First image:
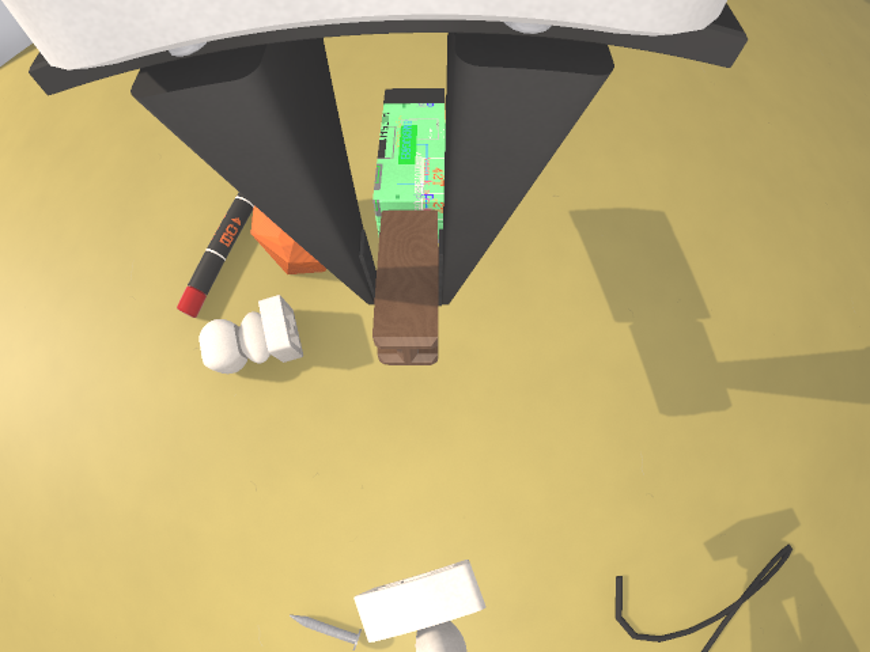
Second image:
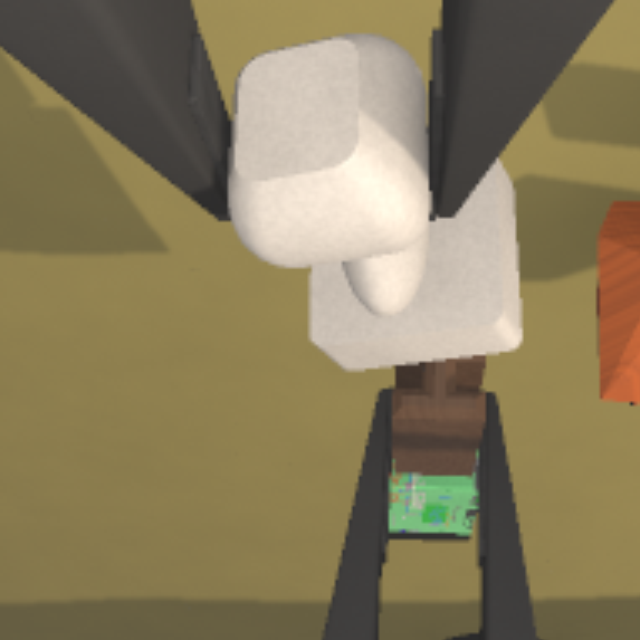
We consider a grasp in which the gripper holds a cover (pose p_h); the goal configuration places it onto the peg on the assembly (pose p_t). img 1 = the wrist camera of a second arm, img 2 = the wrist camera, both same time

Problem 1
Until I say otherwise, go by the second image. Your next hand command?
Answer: Swing the cover's rear end 18.4 deg to the right, pivoting on its leading end. Twist it 3.1 deg clockwise, as seen from its rear end. Shift the cover 3.4 mm to the right and 6.5 mm away from the viewer. Then push it straight on.
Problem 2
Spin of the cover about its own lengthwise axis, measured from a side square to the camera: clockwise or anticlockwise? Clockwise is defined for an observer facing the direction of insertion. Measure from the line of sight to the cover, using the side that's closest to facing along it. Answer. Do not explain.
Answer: Clockwise
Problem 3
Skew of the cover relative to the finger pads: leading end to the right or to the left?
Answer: Right
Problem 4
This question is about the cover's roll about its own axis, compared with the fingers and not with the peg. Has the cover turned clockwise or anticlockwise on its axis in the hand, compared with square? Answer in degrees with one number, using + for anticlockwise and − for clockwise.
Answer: 0.0
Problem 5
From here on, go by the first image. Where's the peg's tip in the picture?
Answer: (406, 356)
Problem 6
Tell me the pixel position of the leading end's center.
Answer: (416, 577)
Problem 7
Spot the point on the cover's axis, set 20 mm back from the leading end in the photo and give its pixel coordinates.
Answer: (441, 650)
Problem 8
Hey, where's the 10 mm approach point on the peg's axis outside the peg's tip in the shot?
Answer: (406, 388)
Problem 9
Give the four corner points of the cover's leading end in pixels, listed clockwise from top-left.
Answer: (351, 597), (373, 587), (468, 558), (469, 562)
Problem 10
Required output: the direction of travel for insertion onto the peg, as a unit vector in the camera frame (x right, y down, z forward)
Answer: [0.00, -0.90, 0.44]
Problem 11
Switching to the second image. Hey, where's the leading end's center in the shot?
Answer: (427, 273)
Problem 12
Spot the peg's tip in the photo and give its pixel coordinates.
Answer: (440, 372)
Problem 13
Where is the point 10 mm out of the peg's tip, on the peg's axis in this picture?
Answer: (441, 355)
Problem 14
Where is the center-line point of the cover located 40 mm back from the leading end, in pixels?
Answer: (325, 144)
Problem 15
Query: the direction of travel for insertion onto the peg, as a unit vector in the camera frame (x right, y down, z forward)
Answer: [0.01, 0.40, 0.92]
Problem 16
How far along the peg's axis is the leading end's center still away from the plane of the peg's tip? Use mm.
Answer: 62.2 mm
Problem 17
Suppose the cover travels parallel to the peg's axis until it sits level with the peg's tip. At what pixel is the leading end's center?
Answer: (420, 402)
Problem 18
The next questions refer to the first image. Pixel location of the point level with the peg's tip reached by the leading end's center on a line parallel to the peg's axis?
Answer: (418, 347)
